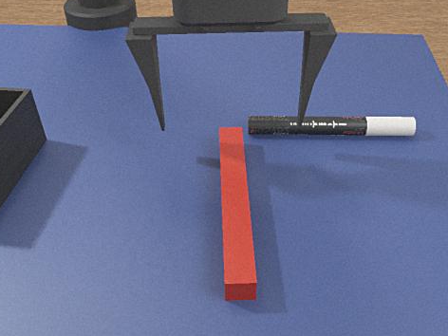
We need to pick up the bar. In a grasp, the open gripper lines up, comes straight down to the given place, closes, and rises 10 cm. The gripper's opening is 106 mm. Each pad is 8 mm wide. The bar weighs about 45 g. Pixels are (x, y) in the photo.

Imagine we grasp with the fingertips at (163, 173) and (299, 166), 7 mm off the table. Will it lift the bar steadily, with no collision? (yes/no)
yes
